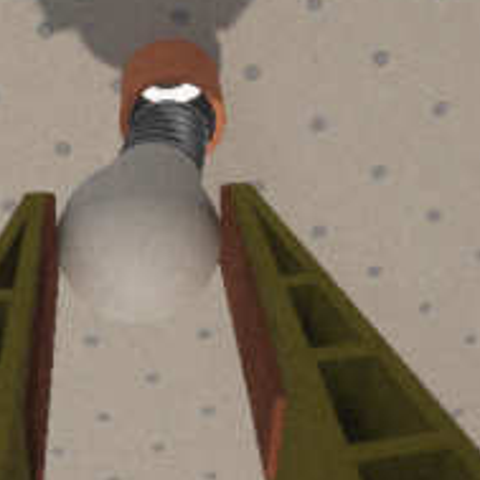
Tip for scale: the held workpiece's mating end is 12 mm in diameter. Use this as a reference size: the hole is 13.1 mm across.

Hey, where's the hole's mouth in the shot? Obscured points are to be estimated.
(172, 122)
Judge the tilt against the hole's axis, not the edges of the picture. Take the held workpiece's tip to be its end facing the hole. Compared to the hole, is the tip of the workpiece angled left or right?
Right.
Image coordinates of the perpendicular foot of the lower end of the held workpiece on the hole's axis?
(172, 130)
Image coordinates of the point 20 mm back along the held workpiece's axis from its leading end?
(146, 215)
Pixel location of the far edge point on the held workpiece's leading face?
(172, 163)
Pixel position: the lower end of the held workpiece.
(170, 131)
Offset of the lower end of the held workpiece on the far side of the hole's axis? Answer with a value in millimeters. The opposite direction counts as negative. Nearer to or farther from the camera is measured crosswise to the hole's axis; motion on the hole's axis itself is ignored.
0
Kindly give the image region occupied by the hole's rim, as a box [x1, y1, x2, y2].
[128, 83, 216, 161]
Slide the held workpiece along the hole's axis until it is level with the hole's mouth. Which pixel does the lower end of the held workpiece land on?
(169, 123)
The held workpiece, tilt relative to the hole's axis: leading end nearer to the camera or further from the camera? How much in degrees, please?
nearer, 6 degrees
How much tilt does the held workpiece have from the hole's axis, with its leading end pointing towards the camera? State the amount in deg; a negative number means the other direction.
6
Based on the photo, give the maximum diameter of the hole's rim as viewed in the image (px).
87 px
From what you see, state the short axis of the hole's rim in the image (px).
77 px
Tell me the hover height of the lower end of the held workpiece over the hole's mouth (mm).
2 mm
